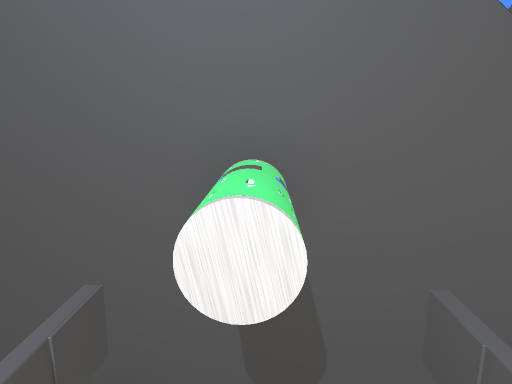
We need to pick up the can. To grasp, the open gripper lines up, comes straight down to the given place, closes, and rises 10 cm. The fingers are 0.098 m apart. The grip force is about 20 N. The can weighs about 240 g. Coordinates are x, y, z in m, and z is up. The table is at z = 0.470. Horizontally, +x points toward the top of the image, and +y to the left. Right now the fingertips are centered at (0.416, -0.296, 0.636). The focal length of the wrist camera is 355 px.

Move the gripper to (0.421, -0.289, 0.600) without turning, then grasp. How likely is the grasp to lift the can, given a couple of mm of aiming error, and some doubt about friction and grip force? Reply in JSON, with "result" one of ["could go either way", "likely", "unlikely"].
{"result": "likely"}

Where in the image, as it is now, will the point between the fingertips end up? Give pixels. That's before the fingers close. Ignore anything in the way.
(245, 261)
